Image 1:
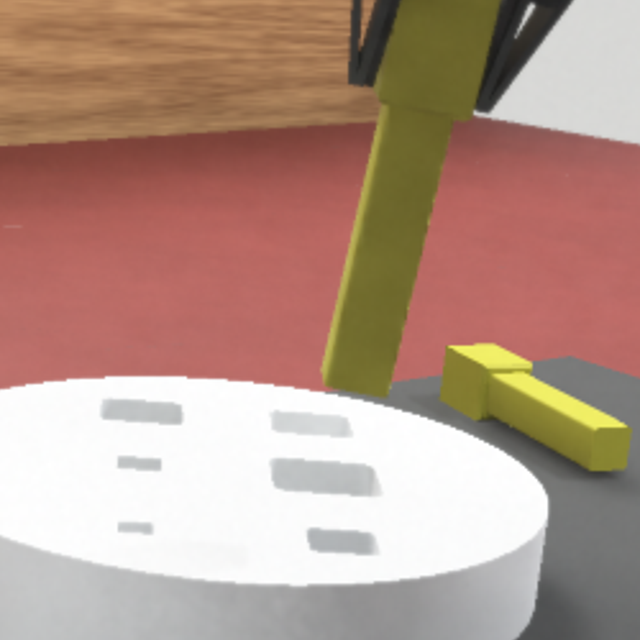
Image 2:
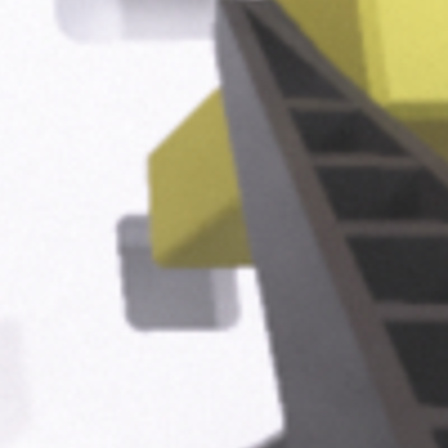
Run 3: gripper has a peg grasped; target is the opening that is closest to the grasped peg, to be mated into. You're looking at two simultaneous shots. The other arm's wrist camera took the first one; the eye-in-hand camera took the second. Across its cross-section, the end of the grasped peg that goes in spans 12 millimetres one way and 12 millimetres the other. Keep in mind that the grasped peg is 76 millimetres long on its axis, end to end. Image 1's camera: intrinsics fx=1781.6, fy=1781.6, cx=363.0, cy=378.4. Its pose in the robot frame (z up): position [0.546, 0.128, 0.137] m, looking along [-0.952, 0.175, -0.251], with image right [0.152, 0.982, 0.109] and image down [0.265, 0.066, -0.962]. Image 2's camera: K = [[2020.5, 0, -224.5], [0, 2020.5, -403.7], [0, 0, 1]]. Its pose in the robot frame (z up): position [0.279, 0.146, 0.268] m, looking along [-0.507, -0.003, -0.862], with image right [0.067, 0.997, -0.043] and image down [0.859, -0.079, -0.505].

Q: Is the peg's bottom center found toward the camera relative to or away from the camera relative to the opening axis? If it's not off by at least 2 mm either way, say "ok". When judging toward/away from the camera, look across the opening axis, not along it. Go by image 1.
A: ok

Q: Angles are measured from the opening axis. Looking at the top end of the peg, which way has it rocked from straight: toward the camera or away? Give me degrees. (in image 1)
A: Toward the camera, 2°

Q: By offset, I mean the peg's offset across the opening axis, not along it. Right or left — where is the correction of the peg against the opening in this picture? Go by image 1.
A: Right

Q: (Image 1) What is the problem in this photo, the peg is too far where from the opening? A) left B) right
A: A

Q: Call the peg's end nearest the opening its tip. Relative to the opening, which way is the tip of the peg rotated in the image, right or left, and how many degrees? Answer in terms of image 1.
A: Left, 6 degrees

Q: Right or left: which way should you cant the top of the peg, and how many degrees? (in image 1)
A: Left, 6 degrees
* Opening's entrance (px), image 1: (342, 541)
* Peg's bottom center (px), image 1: (354, 383)
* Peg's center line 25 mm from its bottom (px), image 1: (384, 254)
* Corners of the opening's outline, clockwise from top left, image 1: (304, 526), (374, 531), (382, 556), (309, 551)
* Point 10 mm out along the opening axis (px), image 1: (348, 491)
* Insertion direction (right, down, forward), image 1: [-0.11, 0.96, 0.25]
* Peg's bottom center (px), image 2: (205, 209)
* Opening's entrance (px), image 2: (177, 270)
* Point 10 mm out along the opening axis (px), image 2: (189, 251)
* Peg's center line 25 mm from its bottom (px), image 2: (273, 156)
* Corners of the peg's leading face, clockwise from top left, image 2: (143, 149), (256, 151), (268, 270), (153, 268)
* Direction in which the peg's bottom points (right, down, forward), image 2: [-0.07, 0.46, 0.88]
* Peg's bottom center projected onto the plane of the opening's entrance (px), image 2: (167, 274)
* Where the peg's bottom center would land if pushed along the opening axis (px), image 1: (336, 541)

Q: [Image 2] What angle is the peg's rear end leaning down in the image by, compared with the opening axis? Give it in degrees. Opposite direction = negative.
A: 3

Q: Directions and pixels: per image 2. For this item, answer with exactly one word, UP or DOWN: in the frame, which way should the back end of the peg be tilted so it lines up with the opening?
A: UP

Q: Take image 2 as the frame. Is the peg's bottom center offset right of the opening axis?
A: No
